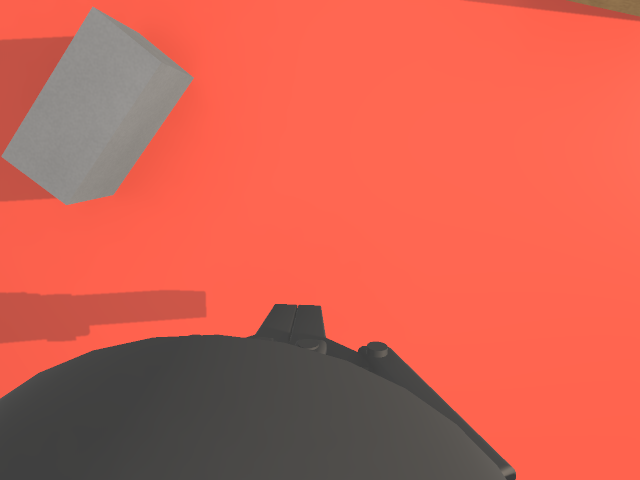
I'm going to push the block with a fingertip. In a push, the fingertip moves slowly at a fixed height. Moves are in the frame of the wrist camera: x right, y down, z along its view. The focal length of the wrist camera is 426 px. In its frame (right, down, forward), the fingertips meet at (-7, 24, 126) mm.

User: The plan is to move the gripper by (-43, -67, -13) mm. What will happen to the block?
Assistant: It slides, and turns counterclockwise by about 30° (seen from above).

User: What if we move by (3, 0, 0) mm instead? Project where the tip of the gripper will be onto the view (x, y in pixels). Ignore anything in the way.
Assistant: (308, 319)
